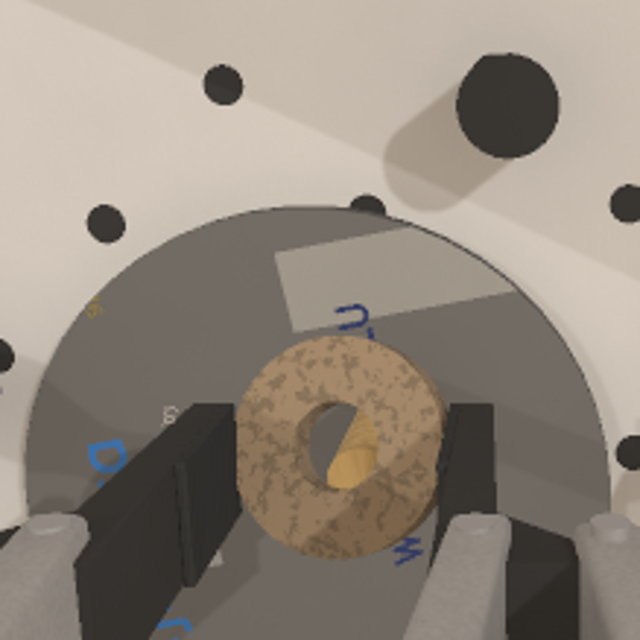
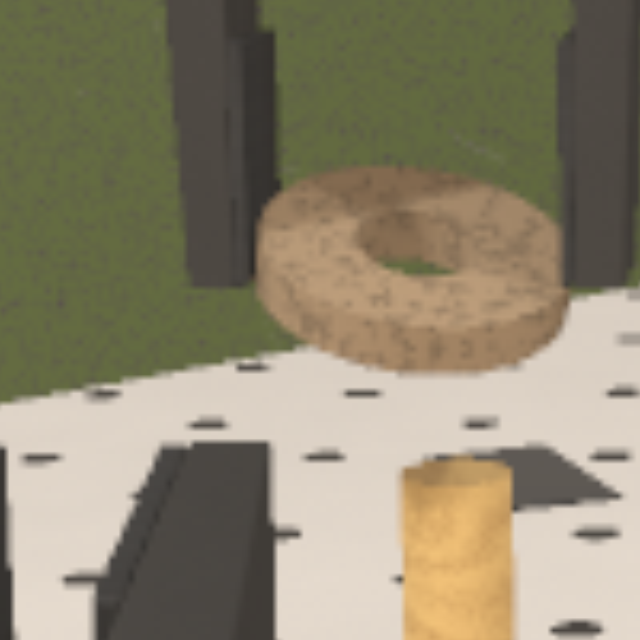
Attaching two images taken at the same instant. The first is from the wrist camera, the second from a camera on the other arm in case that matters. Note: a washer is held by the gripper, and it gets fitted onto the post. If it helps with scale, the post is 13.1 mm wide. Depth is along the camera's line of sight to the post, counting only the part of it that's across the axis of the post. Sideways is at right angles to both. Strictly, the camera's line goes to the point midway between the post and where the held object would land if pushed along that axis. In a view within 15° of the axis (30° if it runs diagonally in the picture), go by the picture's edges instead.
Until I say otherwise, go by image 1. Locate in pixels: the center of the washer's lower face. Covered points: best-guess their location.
(349, 446)
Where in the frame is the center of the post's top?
(362, 481)
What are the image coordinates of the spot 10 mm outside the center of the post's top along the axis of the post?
(353, 502)
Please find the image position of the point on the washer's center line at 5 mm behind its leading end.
(337, 446)
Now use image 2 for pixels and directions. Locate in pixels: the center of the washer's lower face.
(411, 291)
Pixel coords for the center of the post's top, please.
(455, 472)
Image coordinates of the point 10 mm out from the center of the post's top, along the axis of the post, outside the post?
(453, 388)
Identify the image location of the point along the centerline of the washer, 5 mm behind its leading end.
(417, 252)
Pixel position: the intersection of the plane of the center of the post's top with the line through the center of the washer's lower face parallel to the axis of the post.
(417, 506)
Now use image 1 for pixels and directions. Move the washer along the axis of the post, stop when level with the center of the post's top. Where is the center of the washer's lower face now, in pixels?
(370, 401)
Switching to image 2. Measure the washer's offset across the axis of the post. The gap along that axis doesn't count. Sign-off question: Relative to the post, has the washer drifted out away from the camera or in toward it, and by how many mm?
In toward the camera, 15 mm
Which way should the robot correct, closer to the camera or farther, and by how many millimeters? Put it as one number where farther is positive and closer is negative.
+15 mm
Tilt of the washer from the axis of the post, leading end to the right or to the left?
Left
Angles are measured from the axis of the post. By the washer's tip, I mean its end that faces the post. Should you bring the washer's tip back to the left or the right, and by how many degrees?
The right, 9°
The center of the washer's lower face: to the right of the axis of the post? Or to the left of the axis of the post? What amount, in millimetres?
Left, 4 mm
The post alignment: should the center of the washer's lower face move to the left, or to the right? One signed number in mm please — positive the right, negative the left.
4
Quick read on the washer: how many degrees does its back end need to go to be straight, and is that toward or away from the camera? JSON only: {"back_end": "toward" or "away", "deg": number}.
{"back_end": "away", "deg": 20}
